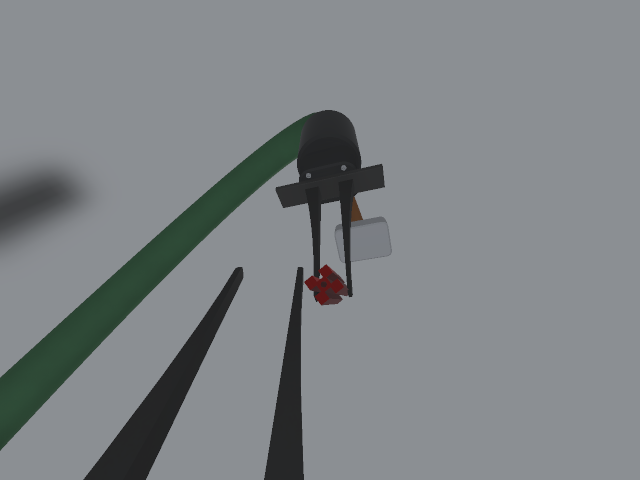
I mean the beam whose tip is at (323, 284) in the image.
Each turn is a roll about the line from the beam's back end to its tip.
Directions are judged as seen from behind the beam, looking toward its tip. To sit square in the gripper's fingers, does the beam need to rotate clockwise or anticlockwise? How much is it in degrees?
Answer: 30° anticlockwise
